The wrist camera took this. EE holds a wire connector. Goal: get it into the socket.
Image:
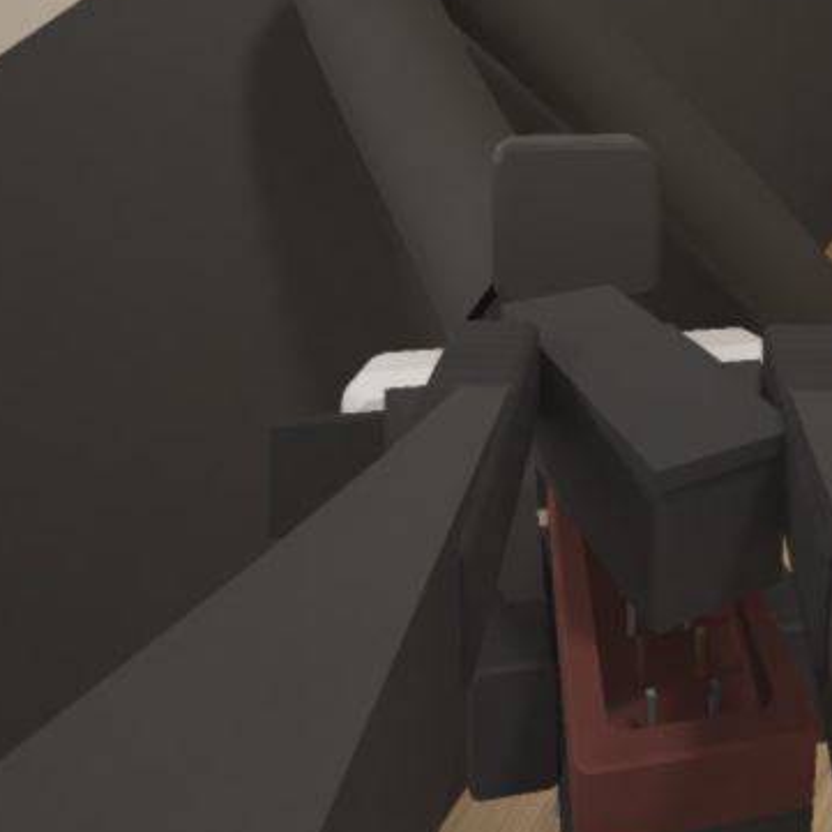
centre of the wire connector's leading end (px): (627, 493)
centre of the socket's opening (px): (654, 555)
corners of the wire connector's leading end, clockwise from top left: (506, 426), (610, 399), (788, 582), (652, 639)
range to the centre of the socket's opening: 10.3 cm
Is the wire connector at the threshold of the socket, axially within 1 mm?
no
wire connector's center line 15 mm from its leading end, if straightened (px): (628, 366)
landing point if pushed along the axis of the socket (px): (626, 536)
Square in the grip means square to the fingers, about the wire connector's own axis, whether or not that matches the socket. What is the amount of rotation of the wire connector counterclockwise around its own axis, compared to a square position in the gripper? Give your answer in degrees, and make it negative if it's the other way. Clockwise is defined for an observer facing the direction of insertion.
28
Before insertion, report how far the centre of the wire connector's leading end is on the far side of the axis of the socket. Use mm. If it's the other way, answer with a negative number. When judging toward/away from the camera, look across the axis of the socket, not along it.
3.0
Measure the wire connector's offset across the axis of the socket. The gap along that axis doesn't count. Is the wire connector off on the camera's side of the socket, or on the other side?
the other side
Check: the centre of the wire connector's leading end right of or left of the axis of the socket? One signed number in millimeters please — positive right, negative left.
-3.1
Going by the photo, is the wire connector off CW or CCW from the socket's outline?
It's off 18° CCW.
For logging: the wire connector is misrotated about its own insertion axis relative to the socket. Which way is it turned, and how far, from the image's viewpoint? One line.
counterclockwise 18 degrees
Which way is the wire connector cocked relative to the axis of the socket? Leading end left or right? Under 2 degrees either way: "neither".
neither
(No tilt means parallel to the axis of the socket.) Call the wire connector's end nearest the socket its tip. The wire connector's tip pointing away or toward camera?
toward
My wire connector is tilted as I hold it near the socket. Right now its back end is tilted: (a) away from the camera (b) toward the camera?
a
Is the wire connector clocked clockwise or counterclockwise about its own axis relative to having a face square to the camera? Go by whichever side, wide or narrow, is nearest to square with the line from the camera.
counterclockwise
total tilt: 2 degrees
